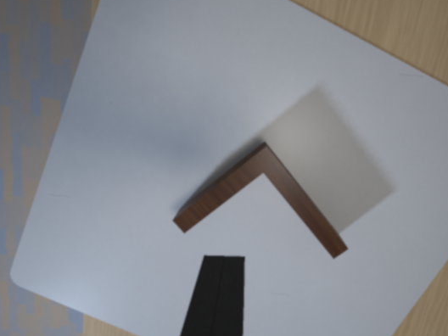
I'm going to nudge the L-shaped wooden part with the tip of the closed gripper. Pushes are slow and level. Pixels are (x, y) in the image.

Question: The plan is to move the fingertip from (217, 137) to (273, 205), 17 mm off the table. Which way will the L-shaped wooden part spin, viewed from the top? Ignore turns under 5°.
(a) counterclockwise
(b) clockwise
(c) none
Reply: c
